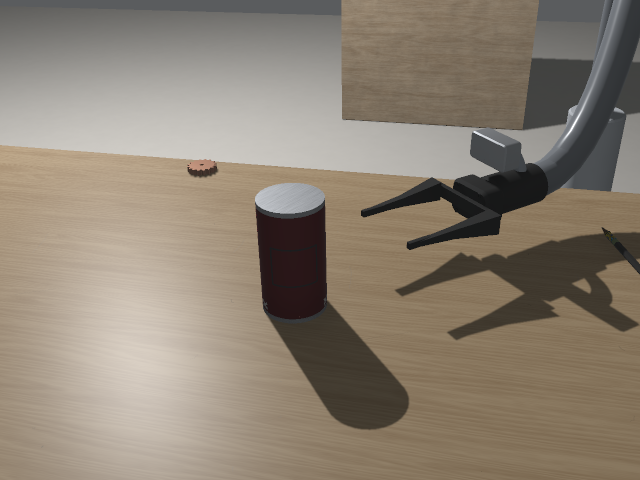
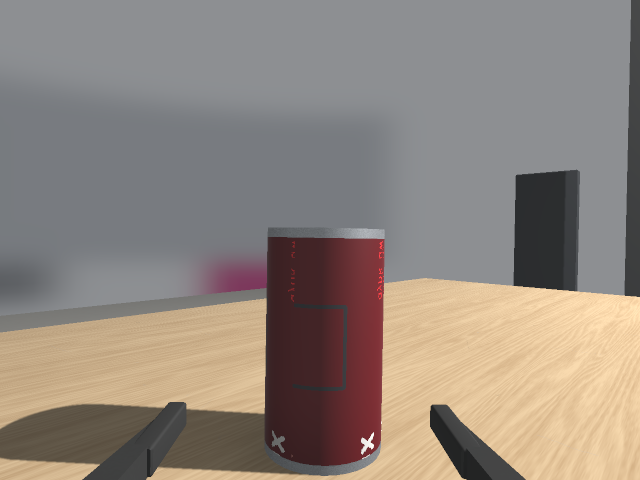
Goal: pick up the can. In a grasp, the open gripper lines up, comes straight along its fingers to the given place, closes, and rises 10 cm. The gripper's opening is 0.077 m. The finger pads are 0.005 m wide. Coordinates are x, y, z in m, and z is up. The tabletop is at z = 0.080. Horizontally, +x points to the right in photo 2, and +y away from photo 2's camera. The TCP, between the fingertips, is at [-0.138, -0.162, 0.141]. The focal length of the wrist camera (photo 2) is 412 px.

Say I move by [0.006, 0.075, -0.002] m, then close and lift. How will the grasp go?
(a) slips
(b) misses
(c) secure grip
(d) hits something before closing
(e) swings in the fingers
a

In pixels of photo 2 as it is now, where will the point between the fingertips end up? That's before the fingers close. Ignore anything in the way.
[324, 352]
